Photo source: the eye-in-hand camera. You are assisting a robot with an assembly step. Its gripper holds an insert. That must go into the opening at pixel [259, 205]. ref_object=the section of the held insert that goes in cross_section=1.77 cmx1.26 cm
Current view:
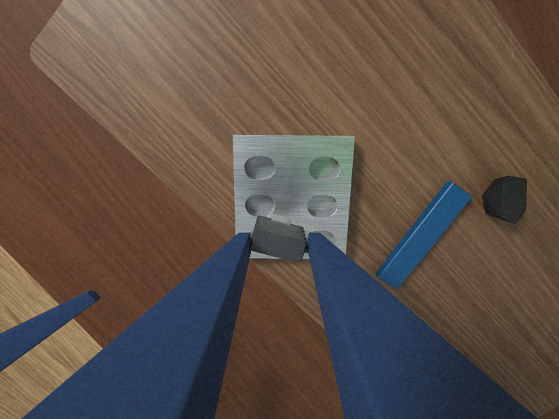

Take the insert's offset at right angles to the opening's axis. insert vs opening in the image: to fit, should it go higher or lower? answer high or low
high

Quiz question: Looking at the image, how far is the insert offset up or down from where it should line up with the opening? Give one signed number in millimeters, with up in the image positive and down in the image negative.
-6.7 mm

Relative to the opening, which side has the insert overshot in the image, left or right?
Right

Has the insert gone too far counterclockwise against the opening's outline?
No

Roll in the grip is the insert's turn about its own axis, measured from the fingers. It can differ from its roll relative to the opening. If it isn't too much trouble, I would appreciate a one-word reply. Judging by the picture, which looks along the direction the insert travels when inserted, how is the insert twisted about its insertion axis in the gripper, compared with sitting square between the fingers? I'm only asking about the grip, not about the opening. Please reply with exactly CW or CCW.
CW
